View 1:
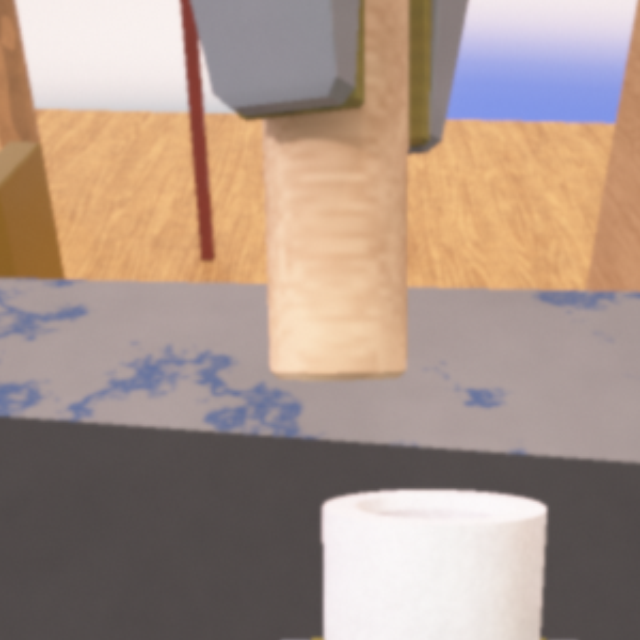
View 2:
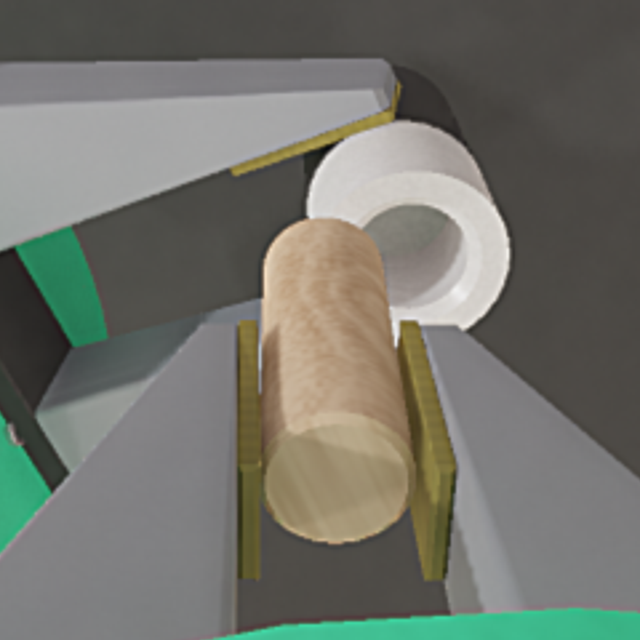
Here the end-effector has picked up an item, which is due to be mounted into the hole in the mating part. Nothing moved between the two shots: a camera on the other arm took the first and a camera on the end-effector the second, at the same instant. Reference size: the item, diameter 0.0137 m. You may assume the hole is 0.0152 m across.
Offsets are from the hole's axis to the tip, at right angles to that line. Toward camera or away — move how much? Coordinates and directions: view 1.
8.9 mm away from the camera.
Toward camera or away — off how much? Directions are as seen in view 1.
8.9 mm toward the camera.
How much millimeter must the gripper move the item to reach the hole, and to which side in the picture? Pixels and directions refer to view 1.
10.3 mm to the right
